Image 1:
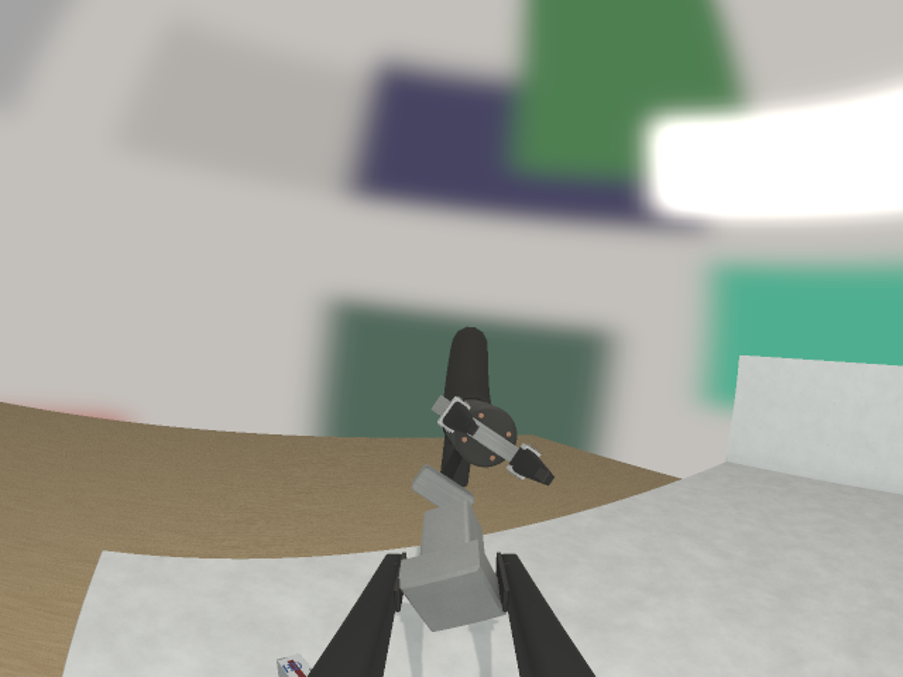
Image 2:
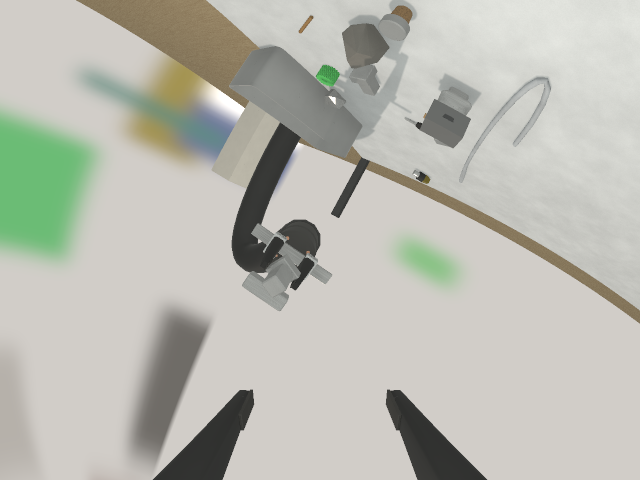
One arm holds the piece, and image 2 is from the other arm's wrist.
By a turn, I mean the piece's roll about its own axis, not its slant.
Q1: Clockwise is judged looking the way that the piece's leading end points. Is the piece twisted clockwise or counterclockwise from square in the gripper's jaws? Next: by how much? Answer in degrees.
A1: counterclockwise, 22 degrees

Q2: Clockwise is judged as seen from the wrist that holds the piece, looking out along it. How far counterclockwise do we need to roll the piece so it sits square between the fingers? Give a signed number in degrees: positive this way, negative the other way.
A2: -22

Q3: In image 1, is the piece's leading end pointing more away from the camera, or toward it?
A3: away
